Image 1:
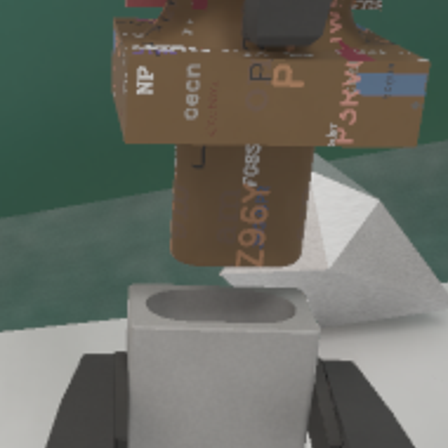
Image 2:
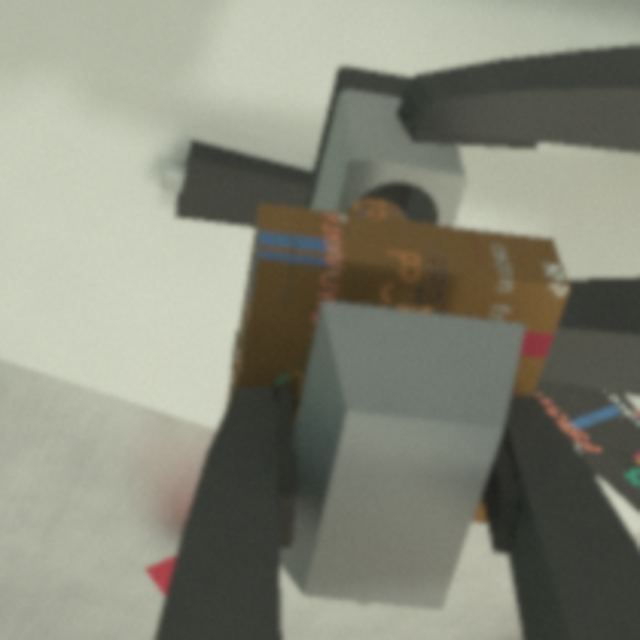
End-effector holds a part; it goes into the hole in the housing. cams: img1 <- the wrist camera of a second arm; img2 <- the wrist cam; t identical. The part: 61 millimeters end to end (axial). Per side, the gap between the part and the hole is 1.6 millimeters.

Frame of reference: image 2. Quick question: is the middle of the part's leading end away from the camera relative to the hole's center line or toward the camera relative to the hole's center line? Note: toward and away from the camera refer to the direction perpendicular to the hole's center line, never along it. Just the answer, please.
toward
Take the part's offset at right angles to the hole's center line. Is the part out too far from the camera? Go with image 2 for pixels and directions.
No
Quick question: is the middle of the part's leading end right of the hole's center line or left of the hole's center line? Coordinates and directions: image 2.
left
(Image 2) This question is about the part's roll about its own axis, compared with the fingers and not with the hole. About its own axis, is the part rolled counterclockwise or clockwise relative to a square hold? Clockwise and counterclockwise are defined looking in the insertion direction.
clockwise
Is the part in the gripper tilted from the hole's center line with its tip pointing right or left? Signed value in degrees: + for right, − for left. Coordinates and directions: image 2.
0
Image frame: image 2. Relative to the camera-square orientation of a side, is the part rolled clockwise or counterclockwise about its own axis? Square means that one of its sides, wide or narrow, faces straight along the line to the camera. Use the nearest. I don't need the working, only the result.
clockwise
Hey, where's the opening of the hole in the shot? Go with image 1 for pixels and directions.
[220, 305]
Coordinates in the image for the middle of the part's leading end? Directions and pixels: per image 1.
[235, 256]
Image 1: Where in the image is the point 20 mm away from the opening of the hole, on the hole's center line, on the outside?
[230, 193]
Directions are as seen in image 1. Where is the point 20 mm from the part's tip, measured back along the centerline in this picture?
[245, 141]
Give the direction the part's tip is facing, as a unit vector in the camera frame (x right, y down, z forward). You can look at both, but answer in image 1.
[-0.02, 0.89, 0.45]
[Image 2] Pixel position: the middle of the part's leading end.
[364, 258]
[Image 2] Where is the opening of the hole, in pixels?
[385, 250]
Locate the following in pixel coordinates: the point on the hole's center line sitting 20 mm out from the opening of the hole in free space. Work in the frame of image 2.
[396, 319]
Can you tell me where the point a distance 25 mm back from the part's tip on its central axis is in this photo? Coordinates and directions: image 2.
[376, 349]
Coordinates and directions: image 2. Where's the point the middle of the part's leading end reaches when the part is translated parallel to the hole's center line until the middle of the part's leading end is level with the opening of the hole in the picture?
[361, 234]
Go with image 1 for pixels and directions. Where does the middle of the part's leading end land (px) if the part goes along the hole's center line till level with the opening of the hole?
[231, 296]
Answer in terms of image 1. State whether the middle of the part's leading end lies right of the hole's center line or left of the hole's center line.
right
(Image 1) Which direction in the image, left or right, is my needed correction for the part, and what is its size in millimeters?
Left, 1.7 mm
